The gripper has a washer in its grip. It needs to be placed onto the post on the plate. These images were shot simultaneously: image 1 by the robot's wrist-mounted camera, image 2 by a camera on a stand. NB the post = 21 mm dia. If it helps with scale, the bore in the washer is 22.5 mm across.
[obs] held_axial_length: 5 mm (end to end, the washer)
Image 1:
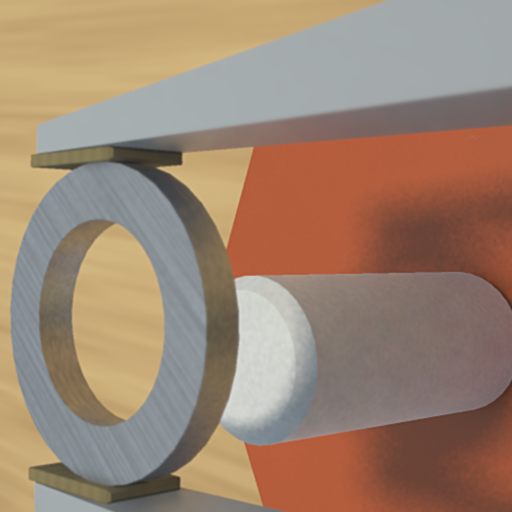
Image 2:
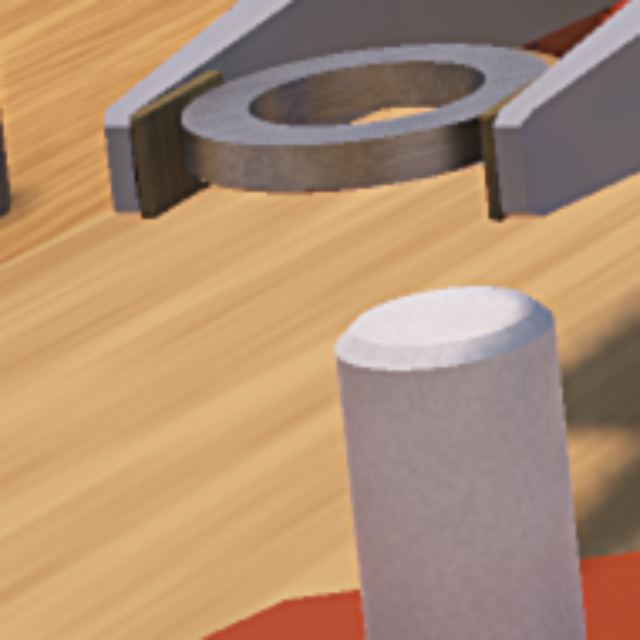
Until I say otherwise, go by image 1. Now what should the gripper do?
Move the washer 5.6 mm toward the bottom of the picture and 0.8 mm away from the viewer. Then push it straight on.
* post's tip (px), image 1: (242, 361)
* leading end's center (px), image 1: (131, 320)
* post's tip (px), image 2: (443, 315)
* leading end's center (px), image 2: (372, 139)
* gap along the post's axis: 17.8 mm
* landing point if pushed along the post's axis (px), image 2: (390, 314)
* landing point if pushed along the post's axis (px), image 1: (243, 314)

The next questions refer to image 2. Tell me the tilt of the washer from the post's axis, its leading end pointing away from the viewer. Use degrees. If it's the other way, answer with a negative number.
0
